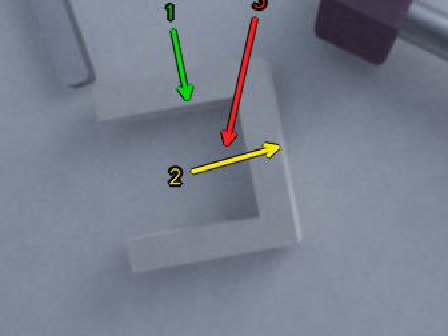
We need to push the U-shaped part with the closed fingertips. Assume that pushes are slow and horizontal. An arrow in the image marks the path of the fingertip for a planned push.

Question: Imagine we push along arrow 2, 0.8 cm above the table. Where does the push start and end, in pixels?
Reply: From [192, 171] to [277, 147]

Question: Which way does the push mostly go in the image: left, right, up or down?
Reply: right

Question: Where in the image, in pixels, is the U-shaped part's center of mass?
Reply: [219, 163]

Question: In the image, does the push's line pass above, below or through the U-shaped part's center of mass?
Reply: Through it

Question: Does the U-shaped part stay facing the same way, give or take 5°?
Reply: Yes
